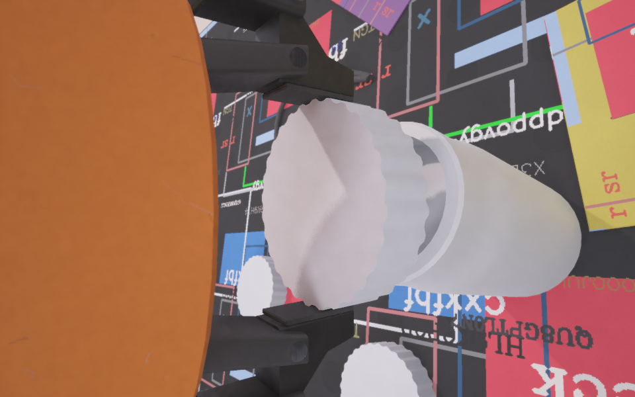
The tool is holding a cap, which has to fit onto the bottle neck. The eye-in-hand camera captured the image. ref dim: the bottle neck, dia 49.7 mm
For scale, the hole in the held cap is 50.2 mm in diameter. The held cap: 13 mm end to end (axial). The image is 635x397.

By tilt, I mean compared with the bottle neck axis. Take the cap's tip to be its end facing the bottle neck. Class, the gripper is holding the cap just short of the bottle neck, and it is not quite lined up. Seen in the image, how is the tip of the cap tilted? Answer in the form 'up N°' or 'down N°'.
up 11.2°
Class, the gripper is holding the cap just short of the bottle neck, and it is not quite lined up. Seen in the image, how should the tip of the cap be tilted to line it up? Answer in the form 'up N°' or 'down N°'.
down 11.2°
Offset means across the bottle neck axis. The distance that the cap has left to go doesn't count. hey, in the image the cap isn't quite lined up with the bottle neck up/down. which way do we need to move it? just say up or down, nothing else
up
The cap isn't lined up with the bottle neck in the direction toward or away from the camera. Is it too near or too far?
Too far
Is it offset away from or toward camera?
Away
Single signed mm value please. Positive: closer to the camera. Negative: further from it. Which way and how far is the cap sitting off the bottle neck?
-0.7
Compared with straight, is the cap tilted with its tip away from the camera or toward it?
It's tilted with its tip toward the camera.
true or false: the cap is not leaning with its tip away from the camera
true
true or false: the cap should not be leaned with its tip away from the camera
false
